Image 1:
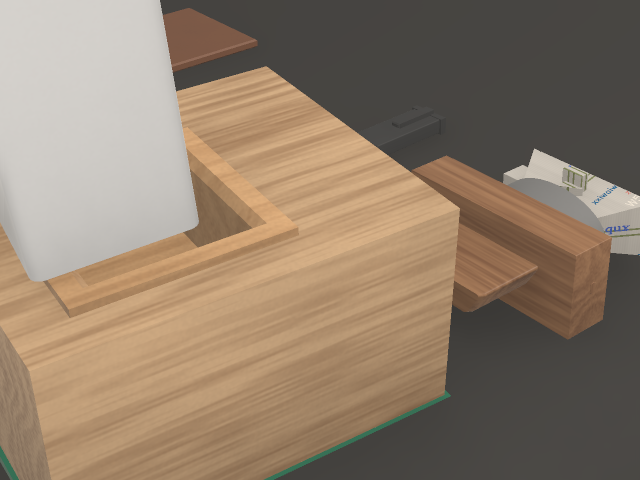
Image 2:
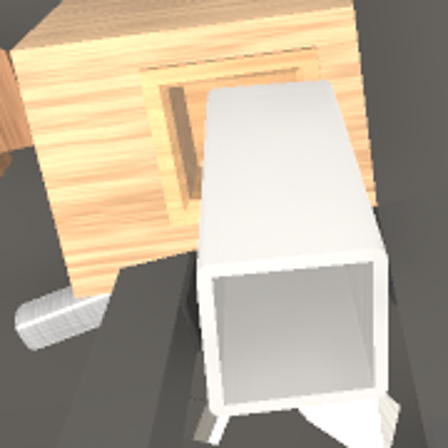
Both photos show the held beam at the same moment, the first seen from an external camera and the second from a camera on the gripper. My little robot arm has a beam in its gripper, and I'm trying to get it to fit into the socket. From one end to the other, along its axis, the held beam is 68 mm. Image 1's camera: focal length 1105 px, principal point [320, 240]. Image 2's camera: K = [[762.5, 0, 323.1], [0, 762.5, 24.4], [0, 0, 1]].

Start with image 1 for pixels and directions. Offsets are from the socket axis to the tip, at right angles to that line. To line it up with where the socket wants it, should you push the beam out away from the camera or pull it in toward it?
Push out
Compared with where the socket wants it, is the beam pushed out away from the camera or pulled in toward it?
Pulled in
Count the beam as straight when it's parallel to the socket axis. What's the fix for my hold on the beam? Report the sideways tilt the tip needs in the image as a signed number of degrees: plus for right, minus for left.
-5°
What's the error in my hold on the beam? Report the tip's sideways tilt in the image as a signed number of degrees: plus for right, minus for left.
5°
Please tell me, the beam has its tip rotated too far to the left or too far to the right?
Too far to the right.
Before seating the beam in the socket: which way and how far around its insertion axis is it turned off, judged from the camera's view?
clockwise 5°
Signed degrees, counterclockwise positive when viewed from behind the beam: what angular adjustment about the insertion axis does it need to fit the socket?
+5
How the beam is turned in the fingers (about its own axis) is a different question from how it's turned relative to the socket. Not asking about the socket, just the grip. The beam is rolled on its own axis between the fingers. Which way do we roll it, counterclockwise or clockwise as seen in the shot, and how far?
Counterclockwise, 12°
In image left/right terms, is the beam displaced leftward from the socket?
Yes
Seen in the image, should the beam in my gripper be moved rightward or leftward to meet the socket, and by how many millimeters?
Rightward, 7.6 mm
